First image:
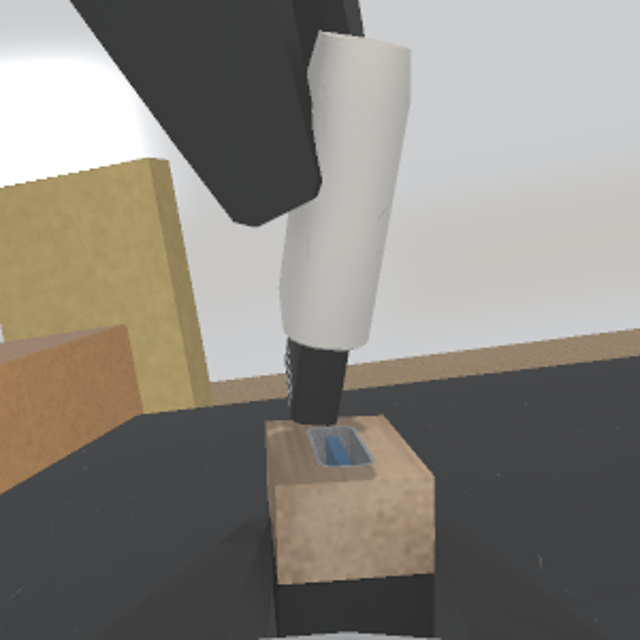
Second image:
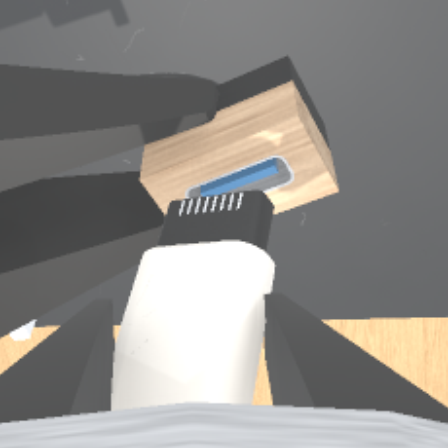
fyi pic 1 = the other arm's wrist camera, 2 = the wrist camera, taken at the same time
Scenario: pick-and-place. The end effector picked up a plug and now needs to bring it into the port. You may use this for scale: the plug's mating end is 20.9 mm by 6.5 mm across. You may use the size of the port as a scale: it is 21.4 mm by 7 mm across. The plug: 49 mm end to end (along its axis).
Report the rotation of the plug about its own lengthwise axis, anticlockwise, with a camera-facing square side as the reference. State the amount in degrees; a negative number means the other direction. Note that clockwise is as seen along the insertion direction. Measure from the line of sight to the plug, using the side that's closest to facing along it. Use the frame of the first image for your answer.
8

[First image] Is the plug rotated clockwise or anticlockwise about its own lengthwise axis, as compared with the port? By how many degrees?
0°

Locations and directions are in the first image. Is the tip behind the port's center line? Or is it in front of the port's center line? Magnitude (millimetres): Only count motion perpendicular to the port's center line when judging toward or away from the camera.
in front, 2 mm

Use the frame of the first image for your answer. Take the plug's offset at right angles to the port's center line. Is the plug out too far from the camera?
No

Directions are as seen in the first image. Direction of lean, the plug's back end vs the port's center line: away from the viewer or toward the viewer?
toward

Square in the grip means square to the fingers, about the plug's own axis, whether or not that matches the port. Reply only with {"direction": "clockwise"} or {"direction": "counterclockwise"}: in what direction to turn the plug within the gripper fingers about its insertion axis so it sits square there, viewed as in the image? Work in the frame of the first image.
{"direction": "clockwise"}

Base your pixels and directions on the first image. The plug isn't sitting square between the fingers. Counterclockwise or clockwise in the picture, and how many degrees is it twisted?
Counterclockwise, 29°

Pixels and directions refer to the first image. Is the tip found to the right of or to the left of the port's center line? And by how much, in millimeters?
left, 4 mm

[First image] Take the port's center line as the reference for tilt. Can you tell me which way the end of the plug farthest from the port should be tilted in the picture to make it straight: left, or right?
Left

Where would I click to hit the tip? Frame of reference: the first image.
(309, 389)

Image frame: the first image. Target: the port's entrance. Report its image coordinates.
(338, 444)

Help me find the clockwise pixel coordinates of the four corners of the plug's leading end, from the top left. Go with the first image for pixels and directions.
(283, 356), (324, 360), (338, 428), (290, 424)

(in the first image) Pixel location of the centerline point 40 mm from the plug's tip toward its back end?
(350, 114)

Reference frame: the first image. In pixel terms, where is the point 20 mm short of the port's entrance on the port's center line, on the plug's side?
(335, 313)

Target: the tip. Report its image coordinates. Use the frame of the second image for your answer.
(220, 204)

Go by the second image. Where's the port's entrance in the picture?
(238, 185)

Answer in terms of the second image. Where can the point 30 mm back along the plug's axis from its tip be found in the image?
(183, 356)

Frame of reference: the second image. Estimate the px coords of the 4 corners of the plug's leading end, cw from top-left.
(166, 200), (262, 188), (277, 208), (183, 219)

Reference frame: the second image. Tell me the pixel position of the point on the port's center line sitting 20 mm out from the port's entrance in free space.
(241, 258)

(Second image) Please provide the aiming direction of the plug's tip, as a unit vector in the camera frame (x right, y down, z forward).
[0.24, -0.73, 0.64]

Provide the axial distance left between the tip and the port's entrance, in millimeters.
9 mm

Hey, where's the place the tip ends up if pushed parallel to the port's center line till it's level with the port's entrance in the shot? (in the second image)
(220, 173)

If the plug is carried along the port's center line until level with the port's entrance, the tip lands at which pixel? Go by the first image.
(310, 450)

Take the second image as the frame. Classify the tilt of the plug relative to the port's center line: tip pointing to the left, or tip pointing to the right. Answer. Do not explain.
right
